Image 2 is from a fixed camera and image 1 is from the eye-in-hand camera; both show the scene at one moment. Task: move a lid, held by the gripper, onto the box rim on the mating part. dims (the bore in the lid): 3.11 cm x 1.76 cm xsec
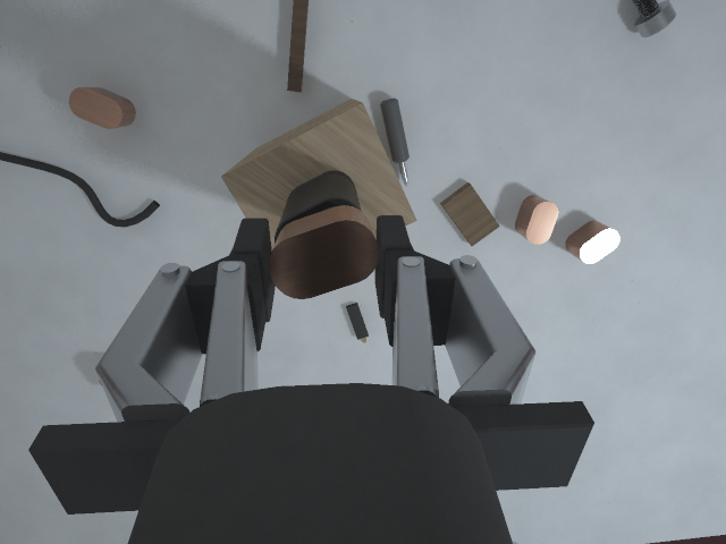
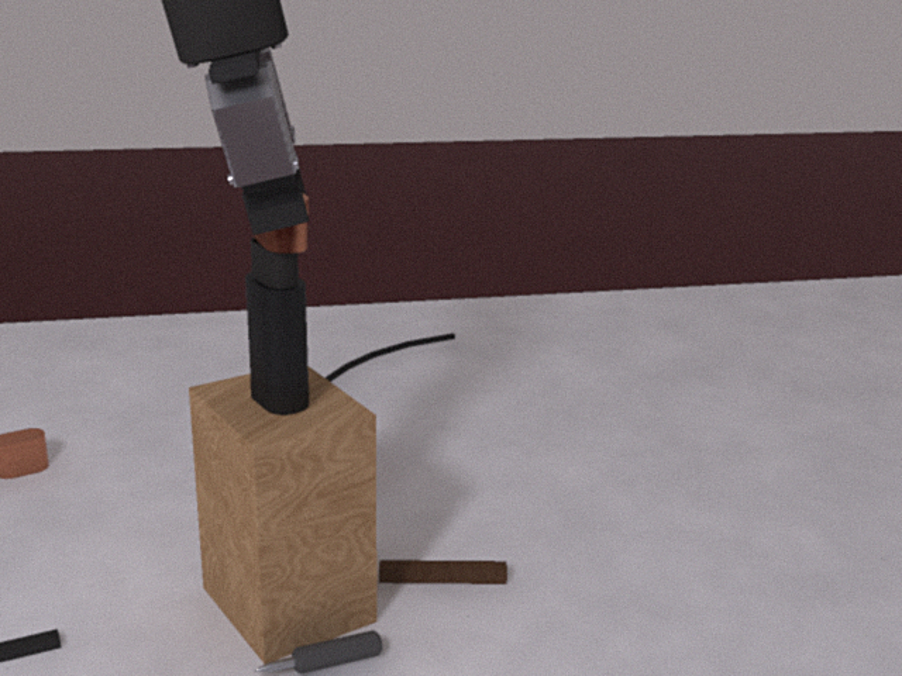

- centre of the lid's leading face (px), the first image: (324, 240)
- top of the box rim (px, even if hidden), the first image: (318, 249)
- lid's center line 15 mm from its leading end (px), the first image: (324, 252)
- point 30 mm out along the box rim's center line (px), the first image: (316, 281)
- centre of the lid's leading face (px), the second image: (281, 243)
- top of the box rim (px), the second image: (273, 243)
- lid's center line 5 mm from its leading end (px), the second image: (281, 233)
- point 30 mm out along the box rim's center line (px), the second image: (271, 182)
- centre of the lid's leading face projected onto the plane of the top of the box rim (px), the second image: (281, 244)
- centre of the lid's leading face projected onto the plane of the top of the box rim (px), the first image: (324, 239)
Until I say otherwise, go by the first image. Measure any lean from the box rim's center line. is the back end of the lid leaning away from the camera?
no
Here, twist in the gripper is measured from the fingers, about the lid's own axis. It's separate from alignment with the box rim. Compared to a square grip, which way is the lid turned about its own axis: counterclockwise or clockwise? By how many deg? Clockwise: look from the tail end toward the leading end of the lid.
18° counterclockwise
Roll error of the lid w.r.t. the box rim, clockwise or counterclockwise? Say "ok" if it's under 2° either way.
clockwise
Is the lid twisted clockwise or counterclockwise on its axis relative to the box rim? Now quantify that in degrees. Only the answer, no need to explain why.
8° clockwise
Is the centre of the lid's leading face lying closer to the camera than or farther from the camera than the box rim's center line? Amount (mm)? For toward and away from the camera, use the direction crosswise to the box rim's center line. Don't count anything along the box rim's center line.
3.7 mm closer
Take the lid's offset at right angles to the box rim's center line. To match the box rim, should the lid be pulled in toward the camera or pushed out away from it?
Pushed out
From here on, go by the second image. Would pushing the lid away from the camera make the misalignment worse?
No
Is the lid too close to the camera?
Yes.
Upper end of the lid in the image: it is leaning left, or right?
right
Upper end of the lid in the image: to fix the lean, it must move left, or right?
left
